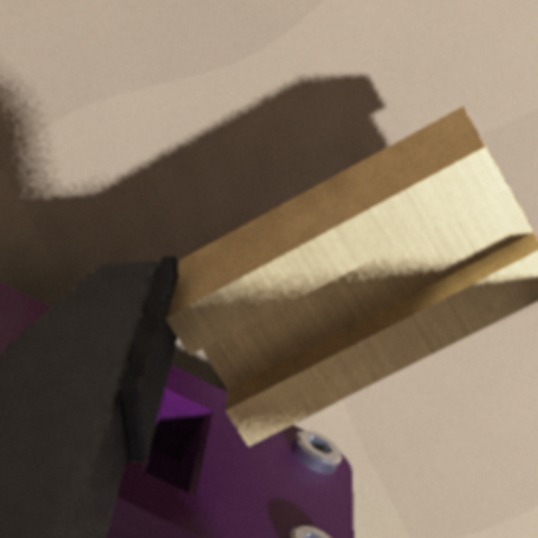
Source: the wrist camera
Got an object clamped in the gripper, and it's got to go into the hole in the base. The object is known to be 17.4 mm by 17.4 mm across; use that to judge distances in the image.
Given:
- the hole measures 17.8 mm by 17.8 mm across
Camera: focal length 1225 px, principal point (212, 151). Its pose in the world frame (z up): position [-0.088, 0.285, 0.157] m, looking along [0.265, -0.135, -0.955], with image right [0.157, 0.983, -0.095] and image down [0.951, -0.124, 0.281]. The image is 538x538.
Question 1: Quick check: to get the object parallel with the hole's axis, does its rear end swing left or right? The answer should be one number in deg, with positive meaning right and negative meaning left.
-33

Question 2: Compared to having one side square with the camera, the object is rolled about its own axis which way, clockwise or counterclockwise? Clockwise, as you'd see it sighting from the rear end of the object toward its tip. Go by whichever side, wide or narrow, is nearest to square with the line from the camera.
counterclockwise

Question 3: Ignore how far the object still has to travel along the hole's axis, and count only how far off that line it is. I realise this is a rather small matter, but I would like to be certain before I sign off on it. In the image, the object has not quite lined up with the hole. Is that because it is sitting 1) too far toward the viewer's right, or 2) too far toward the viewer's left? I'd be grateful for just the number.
1

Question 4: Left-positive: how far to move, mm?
4.7 mm

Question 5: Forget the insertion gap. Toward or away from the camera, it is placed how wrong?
Too far away from the camera

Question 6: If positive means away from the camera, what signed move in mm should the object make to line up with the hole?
-2.8 mm

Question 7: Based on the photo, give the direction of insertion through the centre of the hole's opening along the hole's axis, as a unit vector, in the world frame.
[0.82, -0.57, 0.00]

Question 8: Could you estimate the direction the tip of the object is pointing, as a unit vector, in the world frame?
[0.38, -0.93, 0.03]

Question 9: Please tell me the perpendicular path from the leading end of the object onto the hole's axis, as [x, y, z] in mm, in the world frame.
[-2.9, -4.1, 2.3]

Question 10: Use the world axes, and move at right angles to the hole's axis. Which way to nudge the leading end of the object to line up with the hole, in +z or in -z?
+z
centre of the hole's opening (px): (130, 415)
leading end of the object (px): (212, 348)
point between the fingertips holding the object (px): (358, 275)
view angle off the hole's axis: 60°
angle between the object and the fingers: 92°
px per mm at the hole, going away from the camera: 4.4
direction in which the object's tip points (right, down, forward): [-0.85, 0.48, 0.20]
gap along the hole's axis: 11.0 mm
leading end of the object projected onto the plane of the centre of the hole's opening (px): (172, 424)
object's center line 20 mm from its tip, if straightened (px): (291, 202)
